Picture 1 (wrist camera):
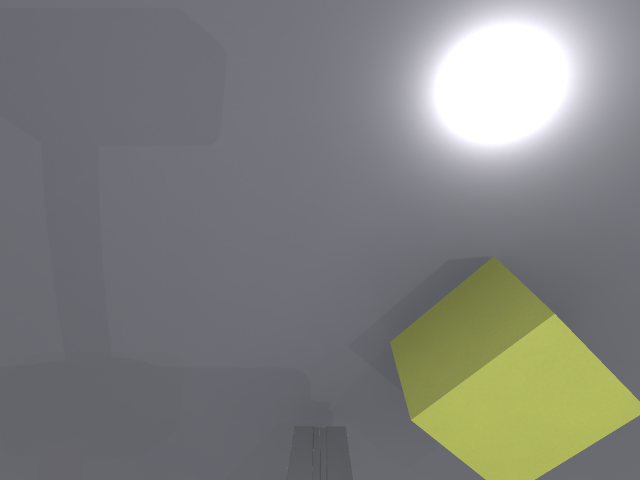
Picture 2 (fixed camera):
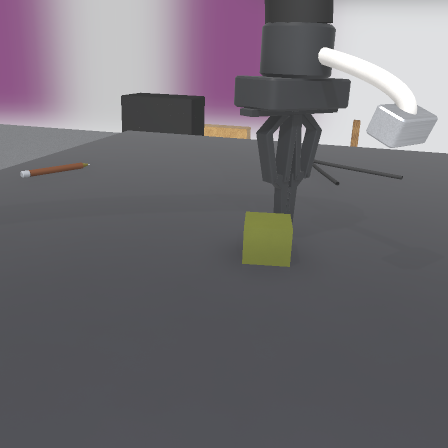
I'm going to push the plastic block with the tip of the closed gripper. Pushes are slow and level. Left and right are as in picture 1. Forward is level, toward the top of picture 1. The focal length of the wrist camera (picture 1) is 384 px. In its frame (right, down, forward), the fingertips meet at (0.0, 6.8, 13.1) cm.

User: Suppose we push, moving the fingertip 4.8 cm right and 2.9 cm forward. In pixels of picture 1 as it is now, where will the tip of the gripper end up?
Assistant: (474, 369)

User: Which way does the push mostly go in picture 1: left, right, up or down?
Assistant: right

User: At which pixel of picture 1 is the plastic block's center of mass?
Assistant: (500, 371)

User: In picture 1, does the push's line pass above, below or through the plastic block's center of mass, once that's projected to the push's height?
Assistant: Through it

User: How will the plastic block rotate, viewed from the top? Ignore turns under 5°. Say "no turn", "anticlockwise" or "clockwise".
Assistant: no turn

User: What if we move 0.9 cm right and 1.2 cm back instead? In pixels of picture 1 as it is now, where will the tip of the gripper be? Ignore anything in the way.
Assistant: (344, 463)
